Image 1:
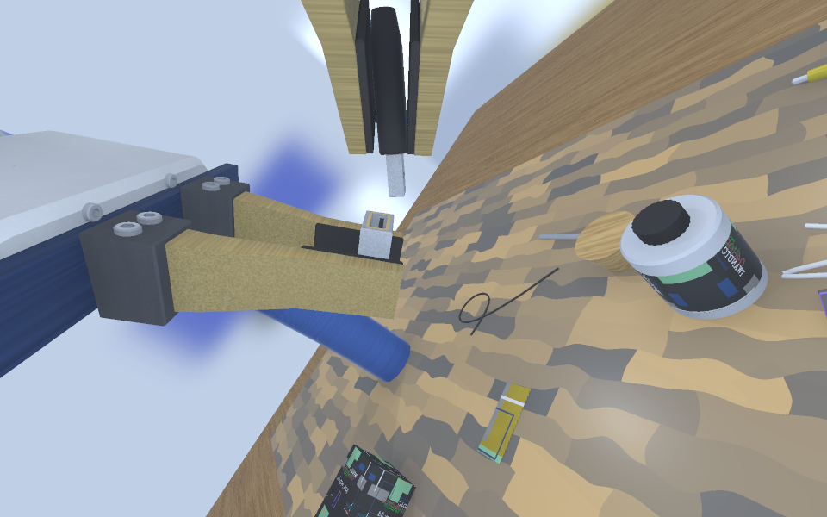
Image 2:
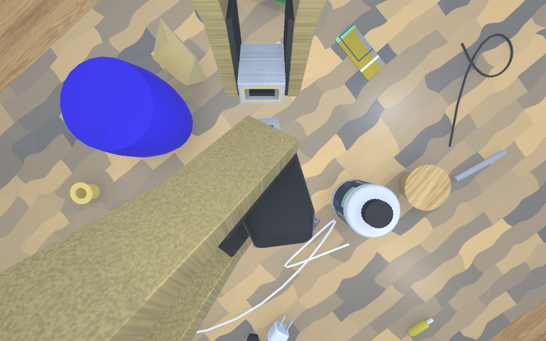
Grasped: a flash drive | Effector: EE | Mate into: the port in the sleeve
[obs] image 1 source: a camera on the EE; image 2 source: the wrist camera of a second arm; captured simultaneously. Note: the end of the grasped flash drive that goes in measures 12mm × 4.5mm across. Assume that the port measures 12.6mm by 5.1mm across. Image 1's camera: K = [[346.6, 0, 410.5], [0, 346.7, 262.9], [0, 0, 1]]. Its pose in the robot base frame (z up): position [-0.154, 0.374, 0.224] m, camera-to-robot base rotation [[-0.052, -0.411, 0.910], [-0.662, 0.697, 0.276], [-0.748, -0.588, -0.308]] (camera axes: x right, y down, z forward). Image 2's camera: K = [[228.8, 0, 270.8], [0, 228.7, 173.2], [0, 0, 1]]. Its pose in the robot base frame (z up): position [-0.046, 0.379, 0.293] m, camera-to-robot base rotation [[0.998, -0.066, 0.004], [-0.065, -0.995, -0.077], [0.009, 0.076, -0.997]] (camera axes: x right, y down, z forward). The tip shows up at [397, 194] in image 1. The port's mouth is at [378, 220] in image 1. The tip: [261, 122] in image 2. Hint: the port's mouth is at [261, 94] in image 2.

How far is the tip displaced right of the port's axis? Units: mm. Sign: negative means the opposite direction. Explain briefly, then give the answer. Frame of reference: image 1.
Tip at [397, 194], port at [378, 220]
Gap along the axis ≈ 9.5 mm
Pushed straight in, it lands at [393, 223]
Its miss has a component of 15.2 px right
Scale that way ≈ 3.14 px/mm
Offset = 15.2 / 3.14 = 4.8 mm
Answer: 4.8
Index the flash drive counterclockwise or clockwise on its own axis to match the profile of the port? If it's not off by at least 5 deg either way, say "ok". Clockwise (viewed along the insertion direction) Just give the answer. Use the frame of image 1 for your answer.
ok
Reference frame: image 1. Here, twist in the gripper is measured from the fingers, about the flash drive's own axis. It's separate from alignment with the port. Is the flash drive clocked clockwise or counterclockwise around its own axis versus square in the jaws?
Clockwise
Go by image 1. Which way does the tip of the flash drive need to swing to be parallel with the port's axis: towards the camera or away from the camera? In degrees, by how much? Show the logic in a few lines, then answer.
If it were straight, the flash drive would be seen about 74° from end-on
It's seen about 82° from end-on
Its back end leans 82 - 74 = 8° away from the camera, so its tip points towards the camera
Answer: 8 deg away
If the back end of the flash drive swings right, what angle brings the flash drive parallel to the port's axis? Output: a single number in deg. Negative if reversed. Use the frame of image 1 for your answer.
12
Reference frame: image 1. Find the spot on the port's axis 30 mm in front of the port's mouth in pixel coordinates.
[391, 120]
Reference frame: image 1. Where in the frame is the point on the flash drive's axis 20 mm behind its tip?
[392, 124]
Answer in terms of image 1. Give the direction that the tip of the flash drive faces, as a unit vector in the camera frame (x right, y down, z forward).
[0.06, 0.94, 0.33]
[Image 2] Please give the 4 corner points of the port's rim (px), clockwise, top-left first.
[244, 88], [279, 88], [278, 99], [245, 99]
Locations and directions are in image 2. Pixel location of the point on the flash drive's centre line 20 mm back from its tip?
[268, 161]
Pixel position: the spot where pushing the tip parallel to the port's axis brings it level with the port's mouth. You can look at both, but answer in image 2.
[261, 103]
